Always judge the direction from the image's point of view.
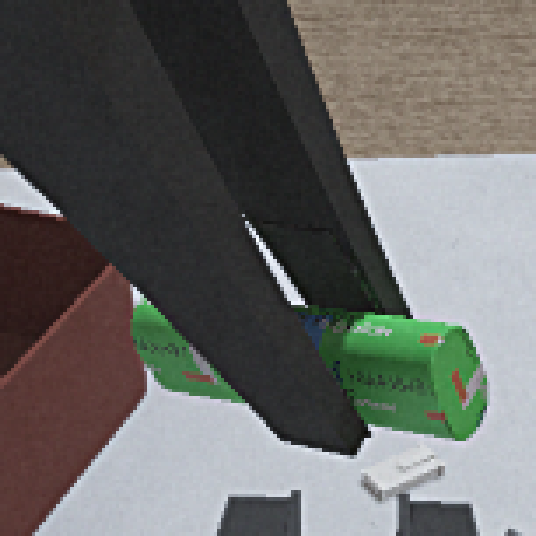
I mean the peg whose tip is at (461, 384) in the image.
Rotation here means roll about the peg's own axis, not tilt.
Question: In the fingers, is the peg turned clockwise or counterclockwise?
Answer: Clockwise
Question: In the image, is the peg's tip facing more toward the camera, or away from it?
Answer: Toward
